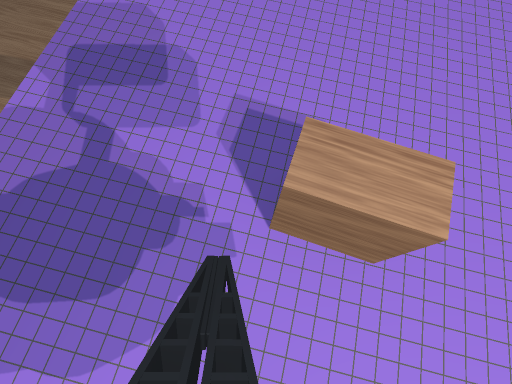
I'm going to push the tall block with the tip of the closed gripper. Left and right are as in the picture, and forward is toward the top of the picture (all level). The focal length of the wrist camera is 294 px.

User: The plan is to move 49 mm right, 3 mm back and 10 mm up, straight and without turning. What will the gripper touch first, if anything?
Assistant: Nothing
